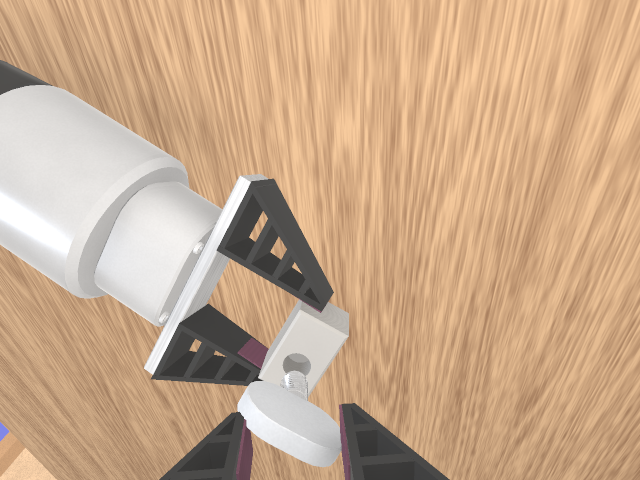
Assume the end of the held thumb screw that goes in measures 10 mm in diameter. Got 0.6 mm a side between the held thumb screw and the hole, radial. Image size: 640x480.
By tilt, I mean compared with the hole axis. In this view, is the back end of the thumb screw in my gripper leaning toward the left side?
No
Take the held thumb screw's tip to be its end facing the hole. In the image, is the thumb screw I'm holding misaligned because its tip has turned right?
No
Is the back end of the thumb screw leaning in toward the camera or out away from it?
toward
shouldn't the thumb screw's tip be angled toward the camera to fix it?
yes
